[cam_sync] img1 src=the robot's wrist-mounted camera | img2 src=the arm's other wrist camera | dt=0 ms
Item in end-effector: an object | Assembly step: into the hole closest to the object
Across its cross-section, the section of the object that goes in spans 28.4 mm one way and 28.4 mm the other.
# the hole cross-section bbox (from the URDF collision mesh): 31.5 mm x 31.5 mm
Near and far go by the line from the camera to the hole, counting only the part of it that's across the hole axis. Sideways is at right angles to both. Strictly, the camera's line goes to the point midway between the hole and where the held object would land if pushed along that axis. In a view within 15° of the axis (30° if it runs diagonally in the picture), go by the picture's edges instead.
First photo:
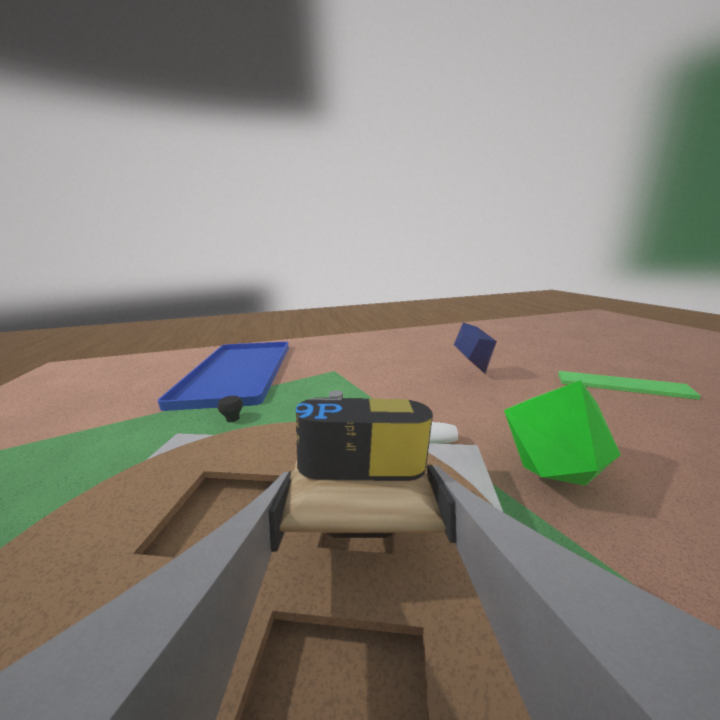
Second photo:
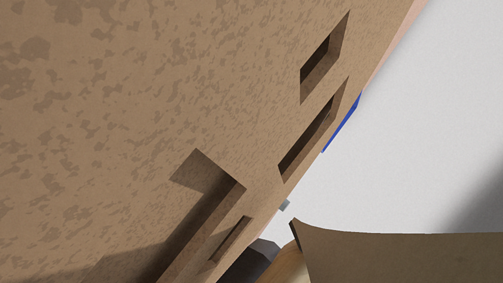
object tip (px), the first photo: (358, 517)
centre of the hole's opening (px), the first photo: (360, 519)
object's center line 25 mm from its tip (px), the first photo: (361, 470)
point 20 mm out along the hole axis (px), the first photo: (358, 485)
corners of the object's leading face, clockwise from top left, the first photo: (335, 499), (380, 500), (385, 538), (333, 538)
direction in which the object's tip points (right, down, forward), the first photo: [-0.04, 0.95, 0.31]
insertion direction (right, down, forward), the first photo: [0.03, 0.94, 0.34]
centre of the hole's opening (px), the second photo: (228, 243)
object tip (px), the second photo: (238, 258)
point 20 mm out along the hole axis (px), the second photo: (259, 271)
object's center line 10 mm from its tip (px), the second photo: (253, 275)
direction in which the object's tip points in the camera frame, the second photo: [-0.72, -0.64, 0.28]
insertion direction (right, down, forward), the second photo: [-0.76, -0.57, 0.31]
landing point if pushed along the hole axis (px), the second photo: (223, 245)
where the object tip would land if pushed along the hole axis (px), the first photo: (359, 533)

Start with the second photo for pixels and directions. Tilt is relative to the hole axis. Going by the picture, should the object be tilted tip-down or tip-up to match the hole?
tip-down

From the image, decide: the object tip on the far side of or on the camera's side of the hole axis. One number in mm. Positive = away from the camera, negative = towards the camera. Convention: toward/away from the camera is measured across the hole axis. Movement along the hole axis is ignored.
-7.5

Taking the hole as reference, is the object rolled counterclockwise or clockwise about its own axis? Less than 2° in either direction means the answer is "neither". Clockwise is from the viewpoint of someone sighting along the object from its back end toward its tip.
counterclockwise

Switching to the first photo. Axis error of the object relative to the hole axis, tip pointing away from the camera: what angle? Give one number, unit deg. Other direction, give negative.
-1.7

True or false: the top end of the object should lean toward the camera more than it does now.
True
